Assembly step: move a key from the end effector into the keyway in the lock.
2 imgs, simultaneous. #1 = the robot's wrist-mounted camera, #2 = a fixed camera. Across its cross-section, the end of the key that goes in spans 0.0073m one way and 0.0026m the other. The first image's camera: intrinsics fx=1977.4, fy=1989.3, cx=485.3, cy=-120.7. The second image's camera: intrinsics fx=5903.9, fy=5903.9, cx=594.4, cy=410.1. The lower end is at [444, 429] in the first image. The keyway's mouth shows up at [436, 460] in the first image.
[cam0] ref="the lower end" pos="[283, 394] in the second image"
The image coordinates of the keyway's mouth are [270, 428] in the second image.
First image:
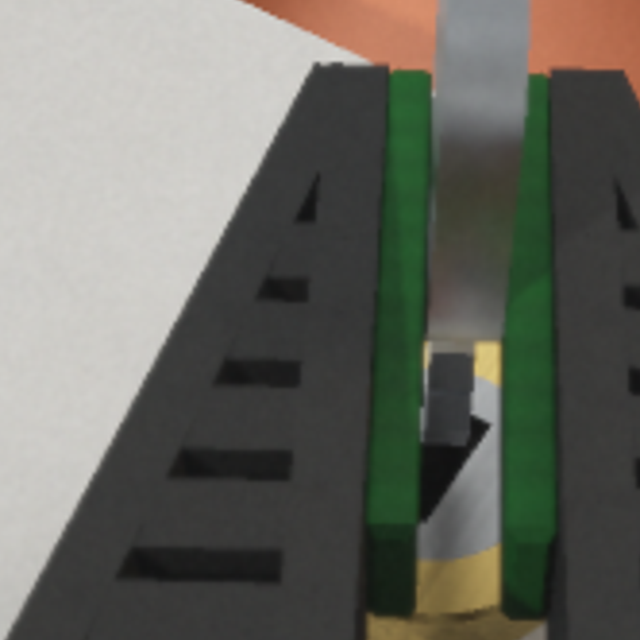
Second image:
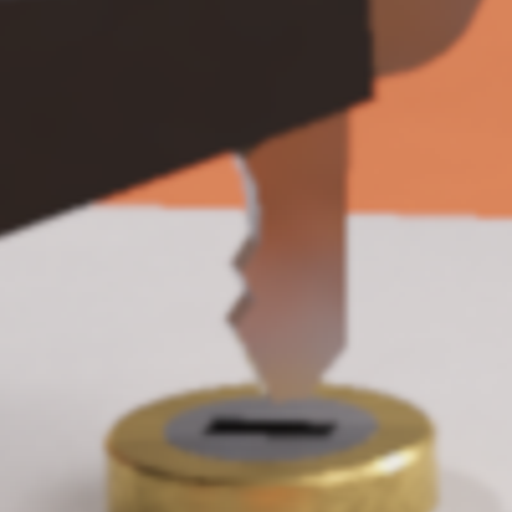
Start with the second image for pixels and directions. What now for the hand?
Swing the key's tail end 2° to the left, pivoting on its lower end. Twist it 30° clockwise, as seen from its tail end. Move the key 0.9 mm to the left. Then push it straight in.
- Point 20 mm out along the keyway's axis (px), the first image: [446, 258]
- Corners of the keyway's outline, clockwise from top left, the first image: [446, 400], [492, 425], [425, 524], [378, 498]
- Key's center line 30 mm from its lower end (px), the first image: [472, 79]
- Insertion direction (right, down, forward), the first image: [-0.04, 0.75, 0.67]
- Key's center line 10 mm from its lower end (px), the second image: [284, 237]
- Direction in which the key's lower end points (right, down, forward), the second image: [-0.03, 0.95, 0.31]
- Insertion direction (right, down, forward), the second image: [0.02, 0.95, 0.30]
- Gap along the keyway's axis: 2.3 mm
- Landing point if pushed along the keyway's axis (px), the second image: [284, 429]
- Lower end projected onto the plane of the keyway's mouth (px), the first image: [443, 450]
